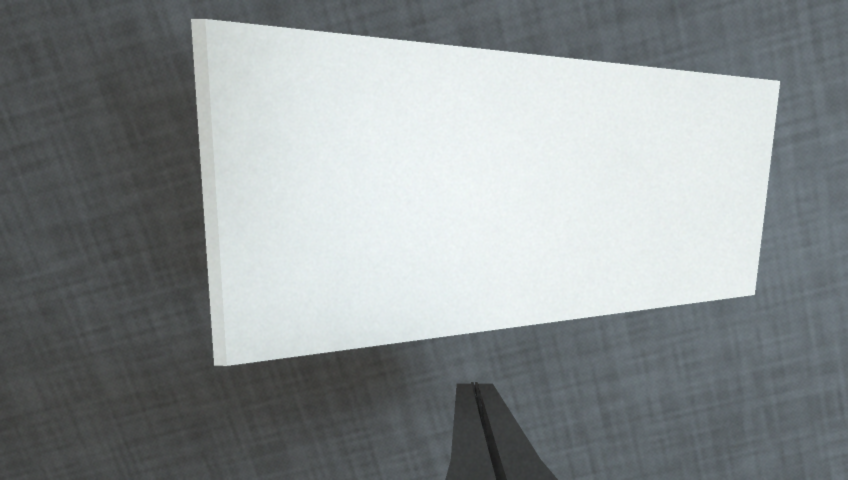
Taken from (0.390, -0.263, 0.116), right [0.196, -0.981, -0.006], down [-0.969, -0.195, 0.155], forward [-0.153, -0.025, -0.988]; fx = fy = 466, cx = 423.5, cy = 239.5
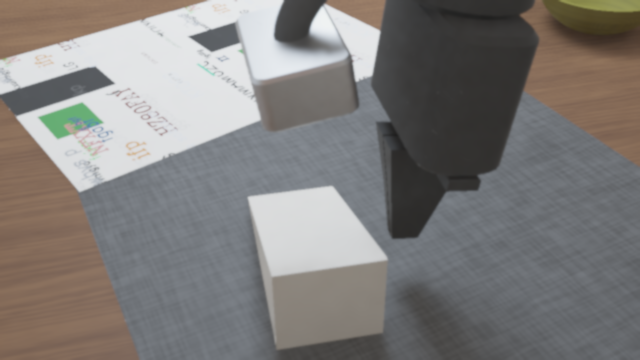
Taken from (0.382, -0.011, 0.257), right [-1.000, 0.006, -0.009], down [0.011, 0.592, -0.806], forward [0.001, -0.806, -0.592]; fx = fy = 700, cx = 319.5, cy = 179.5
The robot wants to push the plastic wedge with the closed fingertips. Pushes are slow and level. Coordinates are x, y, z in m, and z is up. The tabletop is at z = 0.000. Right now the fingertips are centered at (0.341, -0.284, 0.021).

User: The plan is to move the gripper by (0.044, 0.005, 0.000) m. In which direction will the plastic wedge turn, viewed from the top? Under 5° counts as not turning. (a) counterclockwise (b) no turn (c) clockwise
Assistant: a
